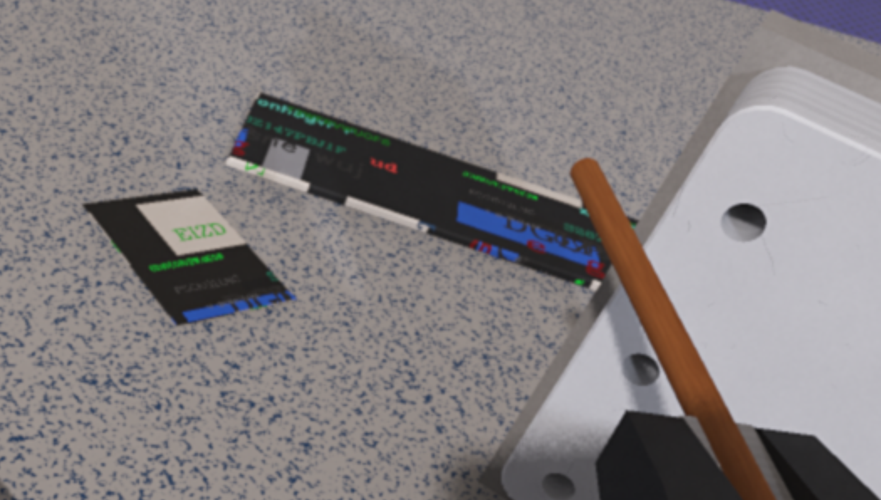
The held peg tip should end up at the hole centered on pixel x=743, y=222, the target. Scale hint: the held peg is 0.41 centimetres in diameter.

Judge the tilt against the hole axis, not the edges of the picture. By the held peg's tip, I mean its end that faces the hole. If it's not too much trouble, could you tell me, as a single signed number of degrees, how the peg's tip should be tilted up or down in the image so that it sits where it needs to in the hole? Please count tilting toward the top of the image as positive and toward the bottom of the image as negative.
-8°
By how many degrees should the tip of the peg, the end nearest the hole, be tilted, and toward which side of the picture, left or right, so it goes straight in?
31° to the right
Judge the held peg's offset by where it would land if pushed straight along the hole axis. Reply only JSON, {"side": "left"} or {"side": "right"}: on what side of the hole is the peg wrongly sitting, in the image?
{"side": "left"}
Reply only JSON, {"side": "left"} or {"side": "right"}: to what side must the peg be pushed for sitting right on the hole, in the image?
{"side": "right"}
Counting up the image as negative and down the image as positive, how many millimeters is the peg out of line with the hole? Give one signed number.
-4 mm
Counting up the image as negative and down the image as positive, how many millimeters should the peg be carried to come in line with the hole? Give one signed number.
+4 mm
